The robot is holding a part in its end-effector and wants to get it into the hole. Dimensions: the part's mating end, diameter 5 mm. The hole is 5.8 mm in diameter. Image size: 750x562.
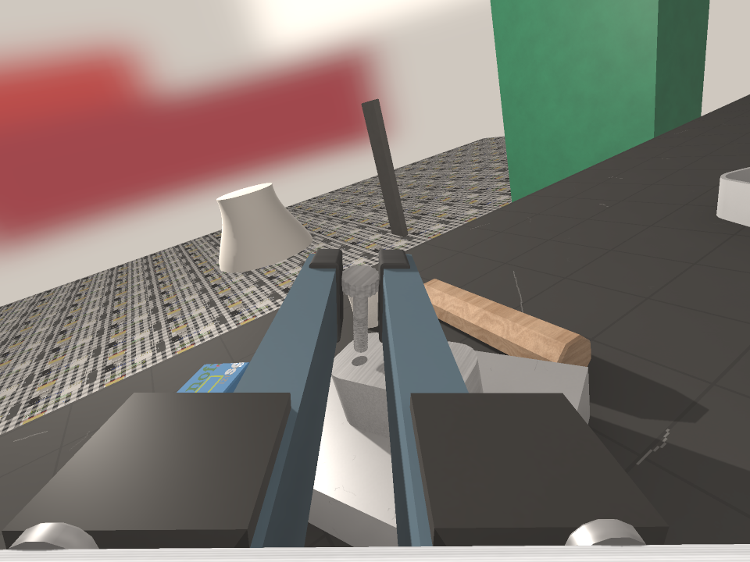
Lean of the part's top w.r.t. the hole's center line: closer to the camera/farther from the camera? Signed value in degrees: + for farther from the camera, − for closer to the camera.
-14
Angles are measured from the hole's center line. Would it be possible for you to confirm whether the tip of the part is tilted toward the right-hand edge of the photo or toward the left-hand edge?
It is tilted toward the left-hand edge.
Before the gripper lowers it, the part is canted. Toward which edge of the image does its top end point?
Right
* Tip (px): [360, 348]
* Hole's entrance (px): [359, 360]
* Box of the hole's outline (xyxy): [351, 355, 367, 365]
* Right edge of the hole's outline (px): [367, 358]
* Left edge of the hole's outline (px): [351, 363]
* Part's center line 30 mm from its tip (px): [360, 277]
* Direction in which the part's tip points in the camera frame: [-0.02, 0.82, 0.57]
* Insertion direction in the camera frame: [0.24, 0.89, 0.39]
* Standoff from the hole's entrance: 4.4 mm
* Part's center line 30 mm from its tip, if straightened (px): [337, 271]
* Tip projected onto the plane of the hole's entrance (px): [363, 358]
